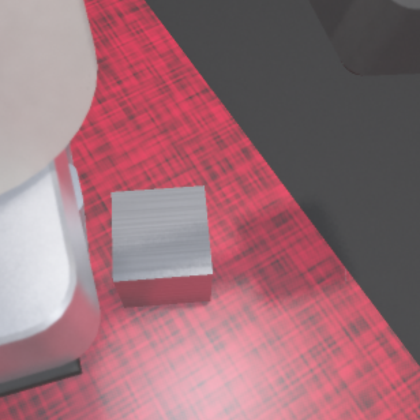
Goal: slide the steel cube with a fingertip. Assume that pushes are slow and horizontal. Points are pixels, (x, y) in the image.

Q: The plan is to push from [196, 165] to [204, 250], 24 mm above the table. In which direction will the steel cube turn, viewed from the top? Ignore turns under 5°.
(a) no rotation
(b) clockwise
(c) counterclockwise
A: b
